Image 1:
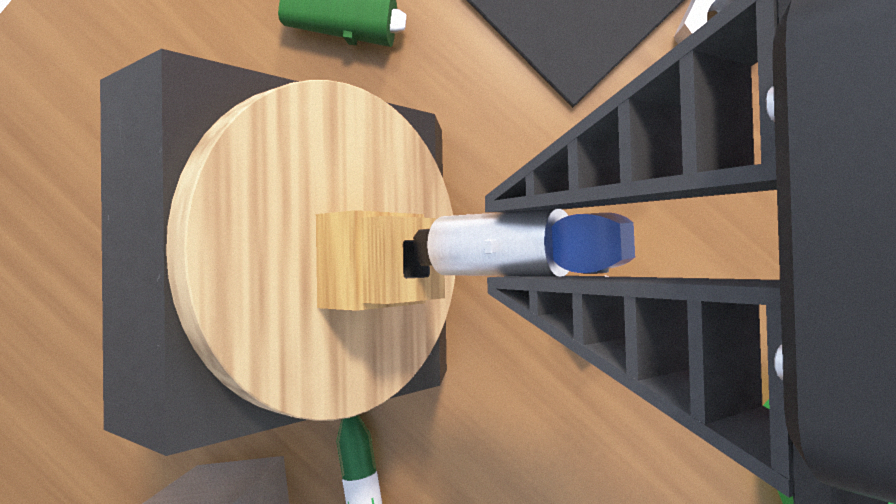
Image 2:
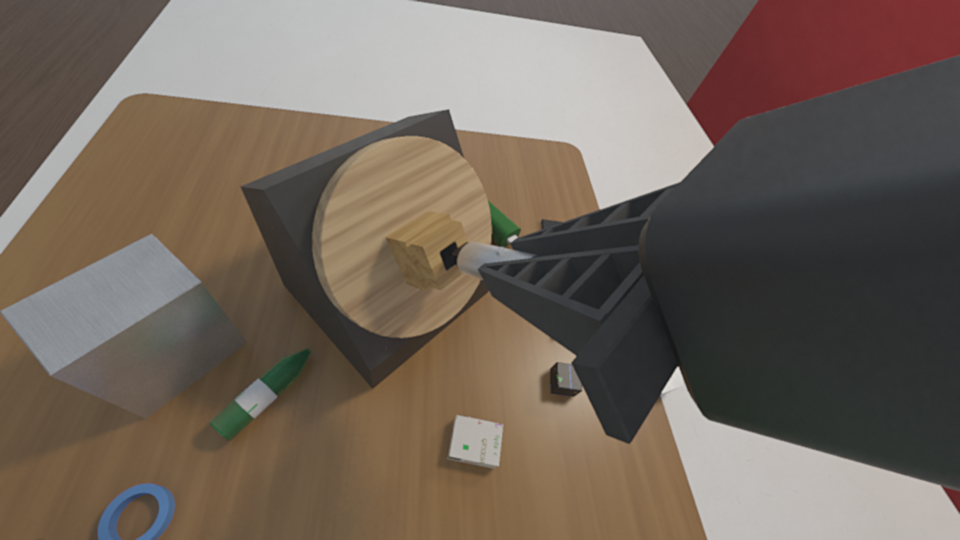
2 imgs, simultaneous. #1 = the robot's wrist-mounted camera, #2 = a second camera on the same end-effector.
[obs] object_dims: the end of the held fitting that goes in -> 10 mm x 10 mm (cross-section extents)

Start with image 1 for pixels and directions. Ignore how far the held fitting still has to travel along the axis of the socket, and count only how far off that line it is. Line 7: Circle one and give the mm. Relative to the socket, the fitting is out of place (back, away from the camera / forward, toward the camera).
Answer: Back, away from the camera, 1.4 mm
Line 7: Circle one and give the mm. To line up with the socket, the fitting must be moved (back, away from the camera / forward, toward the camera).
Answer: Forward, toward the camera, 1.4 mm
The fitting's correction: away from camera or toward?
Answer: Toward the camera.
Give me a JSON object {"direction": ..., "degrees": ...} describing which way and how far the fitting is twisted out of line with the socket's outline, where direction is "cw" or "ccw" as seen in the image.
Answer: {"direction": "ccw", "degrees": 4.1}
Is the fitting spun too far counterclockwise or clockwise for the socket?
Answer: Counterclockwise
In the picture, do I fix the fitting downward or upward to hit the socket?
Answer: Fix it downward in the picture.
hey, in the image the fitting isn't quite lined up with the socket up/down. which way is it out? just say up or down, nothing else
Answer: up
